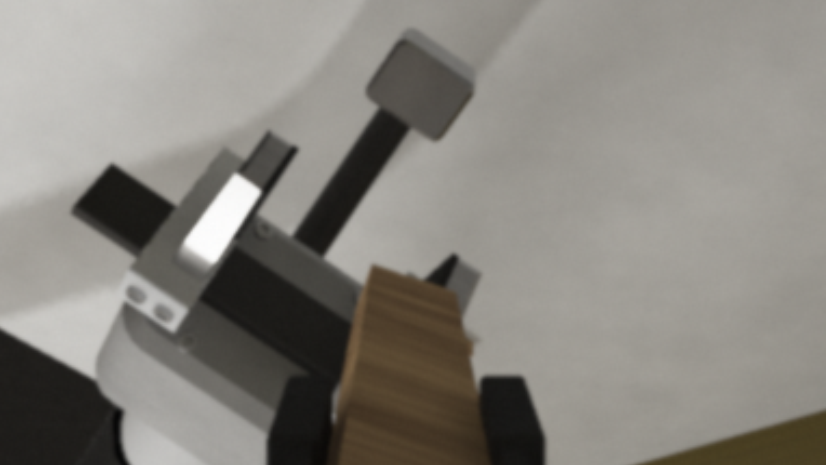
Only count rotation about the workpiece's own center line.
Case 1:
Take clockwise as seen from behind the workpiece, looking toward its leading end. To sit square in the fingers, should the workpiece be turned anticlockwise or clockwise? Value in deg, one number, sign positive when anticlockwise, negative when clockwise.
19
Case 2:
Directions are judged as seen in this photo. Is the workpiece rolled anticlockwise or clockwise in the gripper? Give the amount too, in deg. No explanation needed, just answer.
19° clockwise
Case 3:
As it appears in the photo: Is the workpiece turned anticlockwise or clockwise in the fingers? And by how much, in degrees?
19° clockwise
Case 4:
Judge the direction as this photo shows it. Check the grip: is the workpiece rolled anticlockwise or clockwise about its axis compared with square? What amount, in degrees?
19° clockwise
